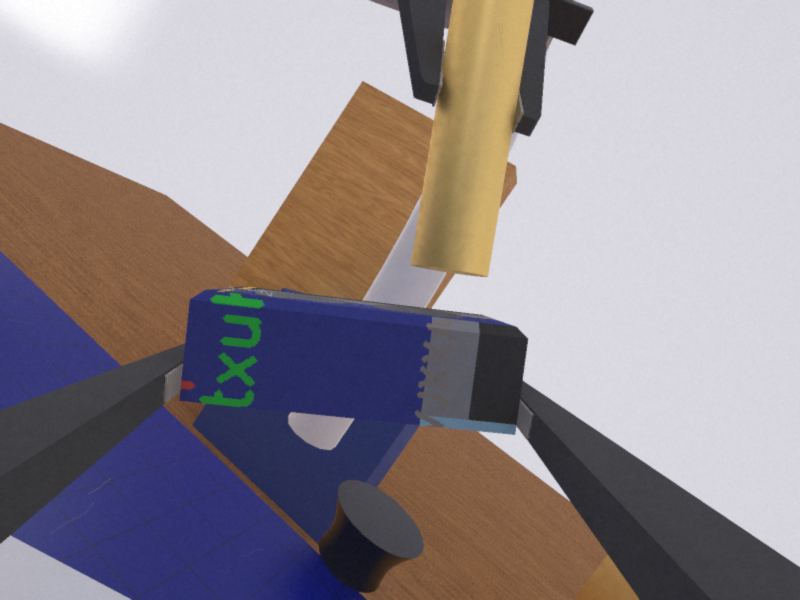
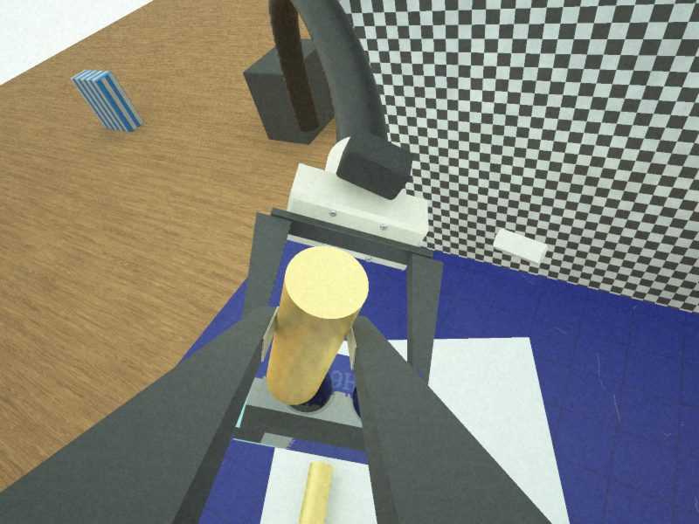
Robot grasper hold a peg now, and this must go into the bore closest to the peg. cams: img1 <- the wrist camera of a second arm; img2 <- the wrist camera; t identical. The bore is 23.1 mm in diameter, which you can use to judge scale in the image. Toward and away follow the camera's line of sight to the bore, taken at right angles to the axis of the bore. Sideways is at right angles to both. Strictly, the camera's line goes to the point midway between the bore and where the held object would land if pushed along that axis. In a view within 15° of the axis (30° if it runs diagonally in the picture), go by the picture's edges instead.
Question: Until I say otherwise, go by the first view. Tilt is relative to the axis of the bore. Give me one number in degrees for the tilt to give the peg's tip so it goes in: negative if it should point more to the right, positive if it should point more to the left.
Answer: -2°
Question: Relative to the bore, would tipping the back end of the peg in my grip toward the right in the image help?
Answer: No
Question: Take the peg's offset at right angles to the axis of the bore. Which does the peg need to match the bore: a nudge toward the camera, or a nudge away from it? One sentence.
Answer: It needs a nudge toward the camera.
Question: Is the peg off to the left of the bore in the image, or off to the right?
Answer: It's off to the right.
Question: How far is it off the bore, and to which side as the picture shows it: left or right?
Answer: 7.2 mm to the right
